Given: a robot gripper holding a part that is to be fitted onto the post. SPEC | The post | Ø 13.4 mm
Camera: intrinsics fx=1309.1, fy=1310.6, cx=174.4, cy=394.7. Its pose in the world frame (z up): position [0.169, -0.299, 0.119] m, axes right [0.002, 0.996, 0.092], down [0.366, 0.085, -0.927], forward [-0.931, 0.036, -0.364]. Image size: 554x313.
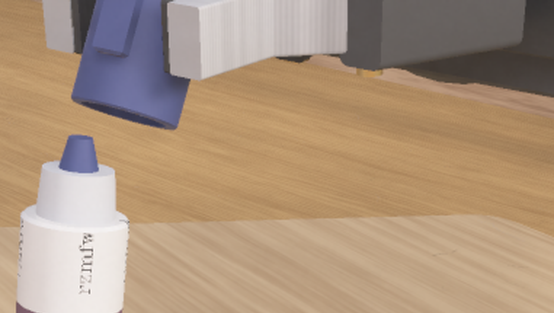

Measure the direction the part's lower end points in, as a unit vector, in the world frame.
[0.25, -0.18, -0.95]

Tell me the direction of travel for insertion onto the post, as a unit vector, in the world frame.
[0.00, 0.00, -1.00]

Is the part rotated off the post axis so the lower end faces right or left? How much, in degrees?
11° left

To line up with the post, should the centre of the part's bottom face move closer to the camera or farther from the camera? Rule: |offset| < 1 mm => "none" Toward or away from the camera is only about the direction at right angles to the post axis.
Closer

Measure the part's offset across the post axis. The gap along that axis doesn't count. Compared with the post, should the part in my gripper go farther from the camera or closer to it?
It should go closer to the camera.

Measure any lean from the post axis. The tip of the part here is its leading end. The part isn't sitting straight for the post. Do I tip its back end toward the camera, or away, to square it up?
Toward
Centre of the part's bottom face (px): [123, 114]
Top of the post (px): [80, 137]
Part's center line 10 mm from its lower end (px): [139, 56]
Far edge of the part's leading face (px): [120, 118]
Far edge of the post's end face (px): [81, 134]
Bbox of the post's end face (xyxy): [68, 134, 93, 139]
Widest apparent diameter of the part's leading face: 111 px
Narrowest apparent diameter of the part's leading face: 10 px
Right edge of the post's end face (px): [93, 138]
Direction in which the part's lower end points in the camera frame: [-0.27, 0.96, 0.11]
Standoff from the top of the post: 3 mm
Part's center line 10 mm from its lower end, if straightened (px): [128, 53]
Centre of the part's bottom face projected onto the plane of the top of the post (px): [122, 133]
